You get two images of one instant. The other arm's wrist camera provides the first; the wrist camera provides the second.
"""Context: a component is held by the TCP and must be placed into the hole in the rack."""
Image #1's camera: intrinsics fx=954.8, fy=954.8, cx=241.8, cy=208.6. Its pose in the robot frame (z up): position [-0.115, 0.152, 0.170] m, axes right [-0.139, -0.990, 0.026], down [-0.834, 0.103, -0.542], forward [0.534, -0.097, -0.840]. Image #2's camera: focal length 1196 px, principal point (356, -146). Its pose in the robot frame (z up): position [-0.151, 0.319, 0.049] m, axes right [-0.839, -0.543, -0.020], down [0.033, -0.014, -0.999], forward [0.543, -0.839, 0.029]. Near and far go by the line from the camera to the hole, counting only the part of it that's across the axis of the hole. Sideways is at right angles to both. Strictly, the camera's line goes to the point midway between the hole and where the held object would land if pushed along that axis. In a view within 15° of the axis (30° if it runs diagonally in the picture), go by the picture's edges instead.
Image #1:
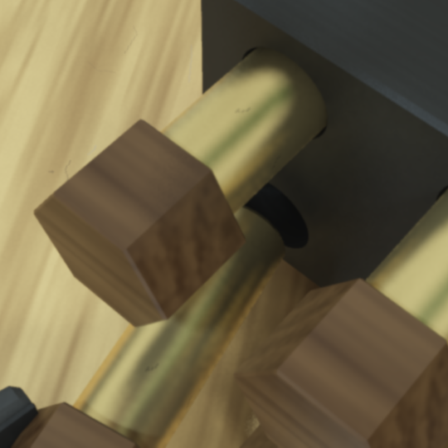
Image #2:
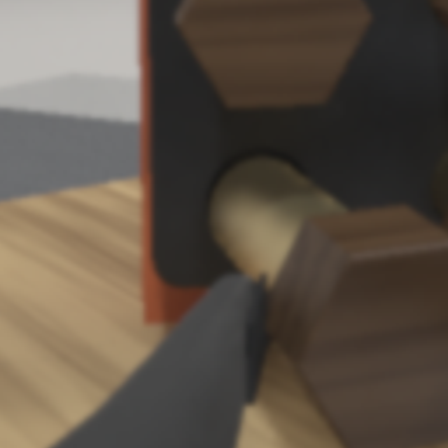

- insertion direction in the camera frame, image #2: [-0.15, 0.03, 0.99]
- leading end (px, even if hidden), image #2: (257, 207)
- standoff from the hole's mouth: 7 mm
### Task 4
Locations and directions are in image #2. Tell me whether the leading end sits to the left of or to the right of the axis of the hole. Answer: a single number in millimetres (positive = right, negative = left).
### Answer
-1
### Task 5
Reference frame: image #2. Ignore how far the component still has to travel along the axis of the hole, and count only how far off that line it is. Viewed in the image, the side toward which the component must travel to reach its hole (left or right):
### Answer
Right
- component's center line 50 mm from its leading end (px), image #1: (128, 413)
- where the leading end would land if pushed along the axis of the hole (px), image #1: (268, 209)
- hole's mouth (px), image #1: (271, 212)
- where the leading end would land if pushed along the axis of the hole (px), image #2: (255, 198)
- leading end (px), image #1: (248, 229)
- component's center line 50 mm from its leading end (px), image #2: (339, 285)
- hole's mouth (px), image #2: (259, 200)
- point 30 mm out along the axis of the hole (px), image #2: (271, 243)
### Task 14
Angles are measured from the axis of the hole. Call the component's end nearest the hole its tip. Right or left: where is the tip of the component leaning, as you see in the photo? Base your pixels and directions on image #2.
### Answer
left
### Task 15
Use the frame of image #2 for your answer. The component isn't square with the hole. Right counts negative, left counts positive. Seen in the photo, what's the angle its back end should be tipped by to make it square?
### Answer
11°
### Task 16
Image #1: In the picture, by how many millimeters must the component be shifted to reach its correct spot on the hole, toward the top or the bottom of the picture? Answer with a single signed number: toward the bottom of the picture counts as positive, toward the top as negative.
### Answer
+1 mm
